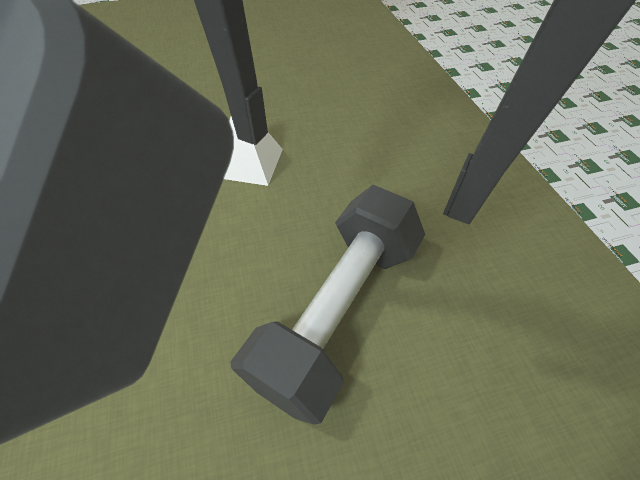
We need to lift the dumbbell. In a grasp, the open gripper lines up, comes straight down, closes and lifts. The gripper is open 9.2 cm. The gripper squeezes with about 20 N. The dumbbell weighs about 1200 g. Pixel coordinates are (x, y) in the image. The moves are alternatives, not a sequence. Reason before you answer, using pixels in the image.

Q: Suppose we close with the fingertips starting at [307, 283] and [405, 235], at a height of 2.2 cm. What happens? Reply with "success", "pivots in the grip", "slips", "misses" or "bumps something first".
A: Way in: a finger hits the dumbbell at [411, 200].
Answer: bumps something first

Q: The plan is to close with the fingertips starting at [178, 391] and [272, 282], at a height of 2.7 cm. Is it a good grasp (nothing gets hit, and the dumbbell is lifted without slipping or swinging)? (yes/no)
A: Way in: clear.
Between the pads: nothing. They close 0.8 cm to the side of it.
Answer: no
